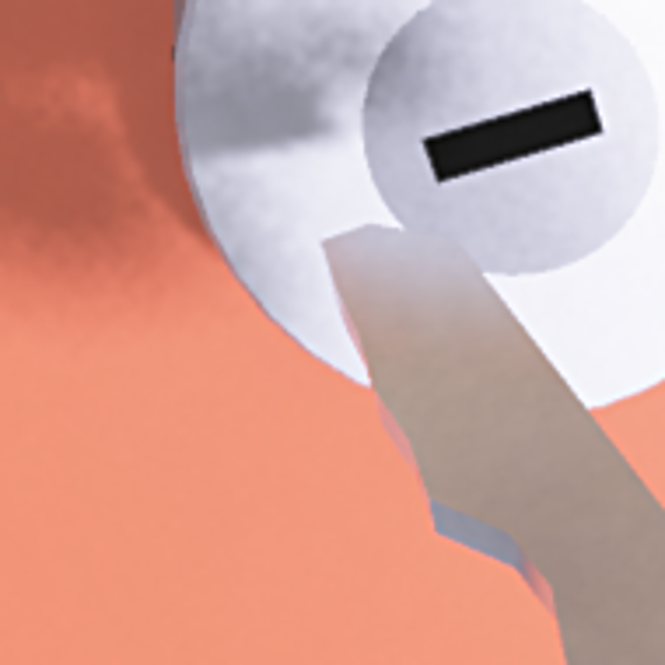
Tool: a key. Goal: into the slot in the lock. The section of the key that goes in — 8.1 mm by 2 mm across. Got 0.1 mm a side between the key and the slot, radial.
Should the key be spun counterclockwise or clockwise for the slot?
Counterclockwise
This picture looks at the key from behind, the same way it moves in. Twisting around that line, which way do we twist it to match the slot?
Counterclockwise.
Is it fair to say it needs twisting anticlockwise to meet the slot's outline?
Yes
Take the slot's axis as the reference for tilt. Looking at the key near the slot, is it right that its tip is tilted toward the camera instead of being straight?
Yes
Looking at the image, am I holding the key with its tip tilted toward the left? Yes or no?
Yes
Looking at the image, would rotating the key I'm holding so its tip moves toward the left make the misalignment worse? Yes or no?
Yes
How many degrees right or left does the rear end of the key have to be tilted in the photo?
19° left.
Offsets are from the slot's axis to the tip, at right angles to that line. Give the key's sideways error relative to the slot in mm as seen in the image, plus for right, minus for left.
-8 mm
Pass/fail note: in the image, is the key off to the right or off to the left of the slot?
Off to the left
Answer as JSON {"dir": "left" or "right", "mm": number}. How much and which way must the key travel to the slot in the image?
{"dir": "right", "mm": 8}
